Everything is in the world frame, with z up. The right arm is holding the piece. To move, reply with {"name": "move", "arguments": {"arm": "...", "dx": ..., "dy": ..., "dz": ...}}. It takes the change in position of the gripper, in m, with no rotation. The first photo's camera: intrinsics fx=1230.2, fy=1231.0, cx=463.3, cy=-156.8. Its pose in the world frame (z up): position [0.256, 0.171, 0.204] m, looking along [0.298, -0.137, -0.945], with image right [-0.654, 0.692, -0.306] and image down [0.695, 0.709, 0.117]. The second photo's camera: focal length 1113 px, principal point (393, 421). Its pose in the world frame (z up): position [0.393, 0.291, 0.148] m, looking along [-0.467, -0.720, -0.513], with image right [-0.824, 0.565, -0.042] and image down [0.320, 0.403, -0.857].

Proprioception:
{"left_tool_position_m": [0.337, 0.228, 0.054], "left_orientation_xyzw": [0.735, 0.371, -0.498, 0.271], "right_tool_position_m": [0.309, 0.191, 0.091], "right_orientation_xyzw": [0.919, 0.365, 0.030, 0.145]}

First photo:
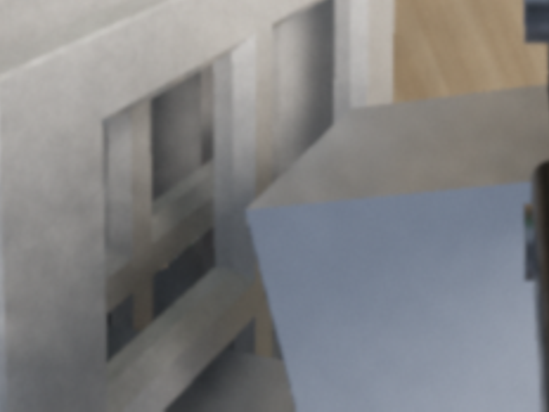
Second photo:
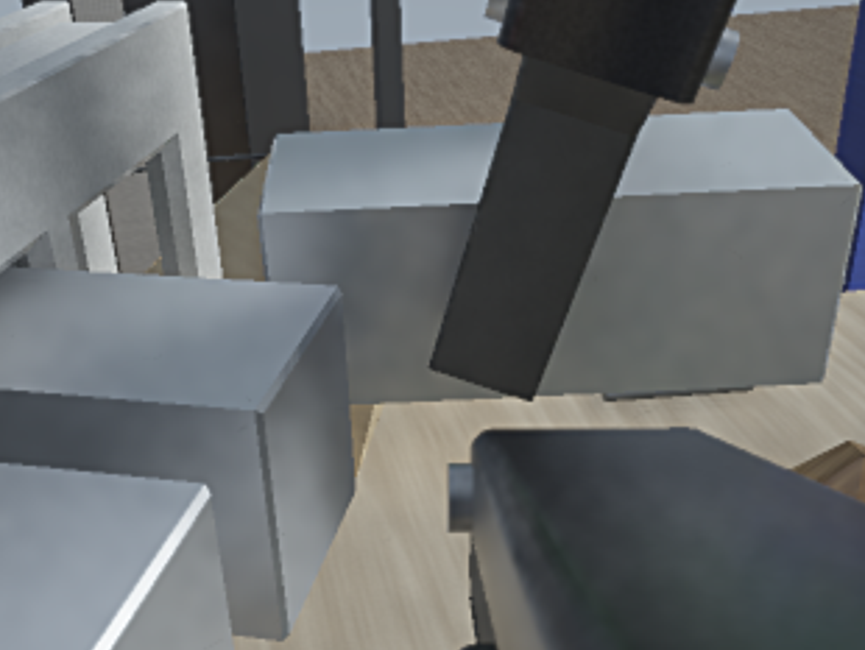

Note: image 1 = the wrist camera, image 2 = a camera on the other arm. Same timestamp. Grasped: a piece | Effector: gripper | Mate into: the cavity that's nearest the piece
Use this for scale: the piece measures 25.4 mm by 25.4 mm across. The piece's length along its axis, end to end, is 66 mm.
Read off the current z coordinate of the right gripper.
0.091
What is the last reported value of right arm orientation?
[0.919, 0.365, 0.030, 0.145]
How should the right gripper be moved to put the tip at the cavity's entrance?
{"name": "move", "arguments": {"arm": "right", "dx": 0.011, "dy": -0.015, "dz": -0.005}}
